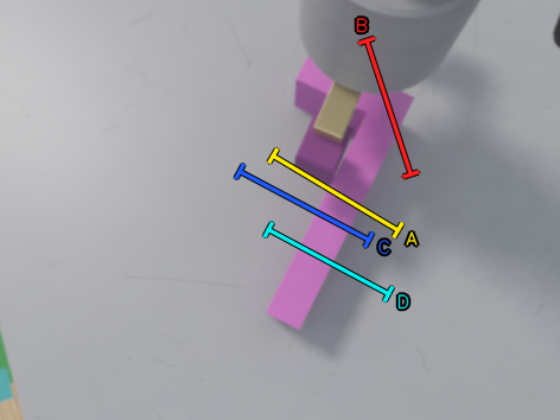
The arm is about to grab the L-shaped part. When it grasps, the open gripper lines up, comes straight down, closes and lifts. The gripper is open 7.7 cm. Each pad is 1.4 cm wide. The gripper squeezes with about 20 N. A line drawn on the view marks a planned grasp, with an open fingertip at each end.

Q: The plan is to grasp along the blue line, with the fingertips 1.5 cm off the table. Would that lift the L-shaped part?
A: Yes.
